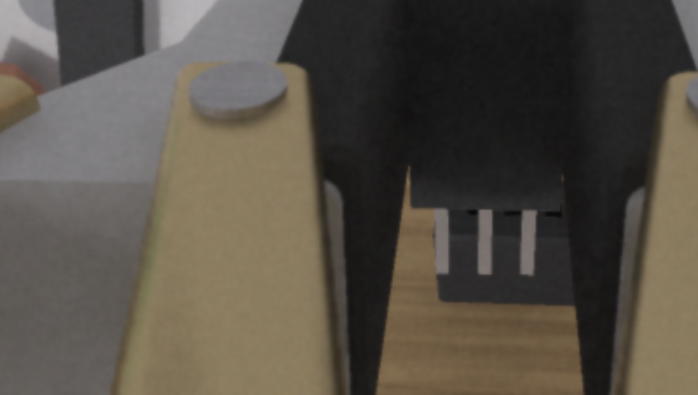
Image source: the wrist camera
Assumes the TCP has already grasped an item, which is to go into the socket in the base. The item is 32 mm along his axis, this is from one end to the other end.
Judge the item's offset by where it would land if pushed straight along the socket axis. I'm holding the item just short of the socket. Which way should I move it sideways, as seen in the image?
Right.
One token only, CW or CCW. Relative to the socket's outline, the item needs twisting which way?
CW
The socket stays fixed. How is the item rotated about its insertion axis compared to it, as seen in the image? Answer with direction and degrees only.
counterclockwise 2 degrees
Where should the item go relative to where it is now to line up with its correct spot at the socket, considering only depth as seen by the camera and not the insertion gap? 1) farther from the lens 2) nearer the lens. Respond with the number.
1
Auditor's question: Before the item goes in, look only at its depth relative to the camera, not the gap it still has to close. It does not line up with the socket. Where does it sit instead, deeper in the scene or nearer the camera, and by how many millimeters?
Nearer the camera, 8 mm
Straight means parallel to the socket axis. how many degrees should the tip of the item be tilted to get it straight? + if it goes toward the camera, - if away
-7°
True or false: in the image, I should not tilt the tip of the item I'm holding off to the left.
True
